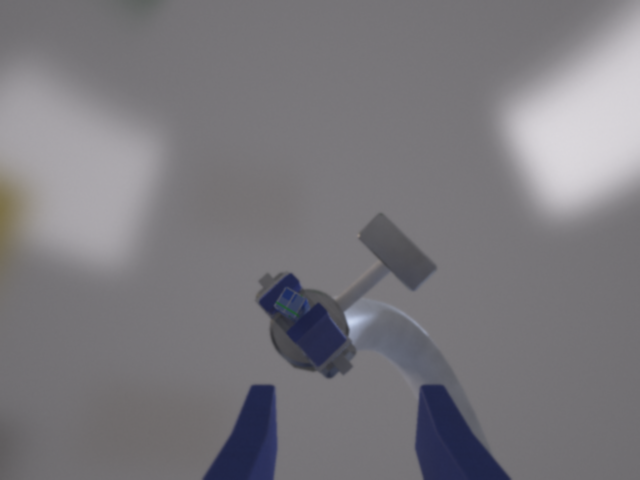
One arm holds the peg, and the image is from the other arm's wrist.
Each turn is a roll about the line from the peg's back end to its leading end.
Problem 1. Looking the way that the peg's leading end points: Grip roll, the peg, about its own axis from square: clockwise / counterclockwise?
clockwise
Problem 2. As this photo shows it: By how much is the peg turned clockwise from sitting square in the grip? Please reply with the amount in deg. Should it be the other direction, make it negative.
-17
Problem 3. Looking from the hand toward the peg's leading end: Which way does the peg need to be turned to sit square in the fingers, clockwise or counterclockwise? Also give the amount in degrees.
counterclockwise, 17 degrees
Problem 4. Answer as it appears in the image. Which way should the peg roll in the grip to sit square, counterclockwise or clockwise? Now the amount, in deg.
clockwise, 17 degrees
